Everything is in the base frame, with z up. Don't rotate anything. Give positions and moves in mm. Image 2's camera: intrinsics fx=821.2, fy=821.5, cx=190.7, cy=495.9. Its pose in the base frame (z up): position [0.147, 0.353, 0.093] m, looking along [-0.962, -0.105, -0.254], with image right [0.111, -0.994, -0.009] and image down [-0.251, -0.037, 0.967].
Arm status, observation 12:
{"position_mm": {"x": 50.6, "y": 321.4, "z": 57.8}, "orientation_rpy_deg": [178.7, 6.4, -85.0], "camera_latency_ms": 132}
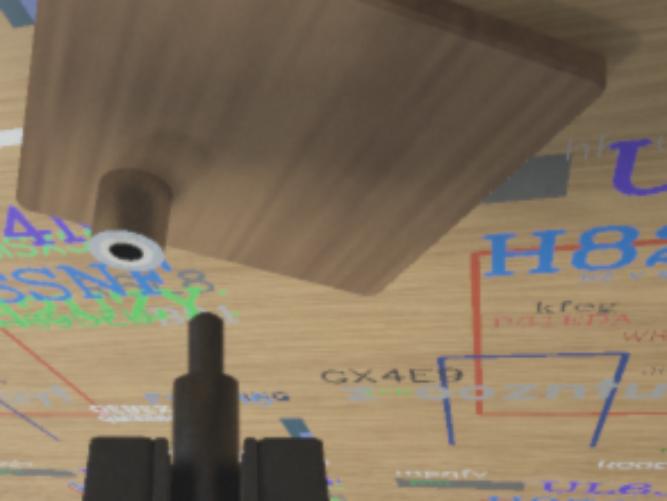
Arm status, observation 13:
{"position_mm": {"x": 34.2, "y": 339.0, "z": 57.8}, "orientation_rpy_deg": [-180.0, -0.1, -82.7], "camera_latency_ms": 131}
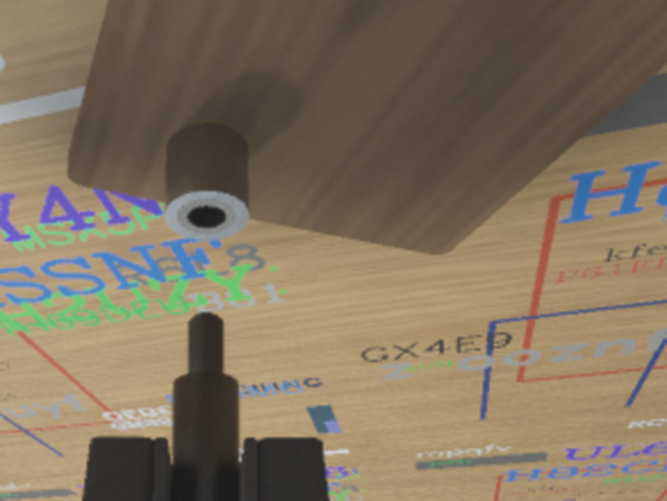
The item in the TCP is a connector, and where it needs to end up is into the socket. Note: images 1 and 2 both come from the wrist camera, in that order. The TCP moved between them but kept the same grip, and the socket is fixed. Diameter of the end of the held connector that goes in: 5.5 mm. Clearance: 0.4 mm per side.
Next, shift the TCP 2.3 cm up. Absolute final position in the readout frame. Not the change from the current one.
{"x": 34.2, "y": 339.0, "z": 80.8}

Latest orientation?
[-180.0, -0.1, -82.7]
